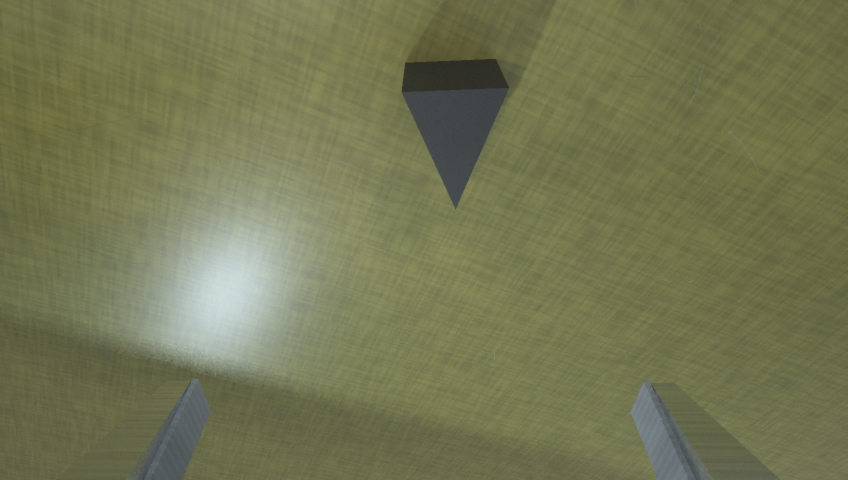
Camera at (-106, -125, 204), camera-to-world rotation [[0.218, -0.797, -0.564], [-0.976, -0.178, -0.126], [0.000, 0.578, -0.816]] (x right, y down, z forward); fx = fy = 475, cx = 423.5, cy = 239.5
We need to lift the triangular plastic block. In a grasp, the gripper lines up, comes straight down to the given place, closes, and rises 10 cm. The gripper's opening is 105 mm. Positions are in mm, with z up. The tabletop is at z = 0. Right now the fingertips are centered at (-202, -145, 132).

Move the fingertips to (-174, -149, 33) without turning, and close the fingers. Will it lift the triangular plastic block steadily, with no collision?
Yes.

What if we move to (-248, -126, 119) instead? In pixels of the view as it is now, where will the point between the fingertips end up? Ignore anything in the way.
(332, 442)

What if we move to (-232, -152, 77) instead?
(423, 325)

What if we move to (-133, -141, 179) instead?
(557, 361)

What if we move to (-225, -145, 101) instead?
(405, 360)

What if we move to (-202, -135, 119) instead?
(383, 350)

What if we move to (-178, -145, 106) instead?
(441, 254)

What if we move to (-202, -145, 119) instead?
(421, 356)
